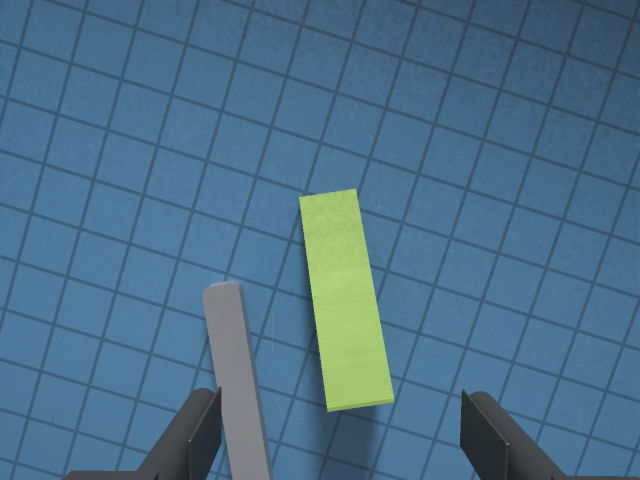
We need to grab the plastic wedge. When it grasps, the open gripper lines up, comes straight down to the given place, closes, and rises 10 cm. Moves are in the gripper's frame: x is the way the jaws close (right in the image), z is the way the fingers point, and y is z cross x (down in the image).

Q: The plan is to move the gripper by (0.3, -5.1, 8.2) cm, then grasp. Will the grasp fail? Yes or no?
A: No
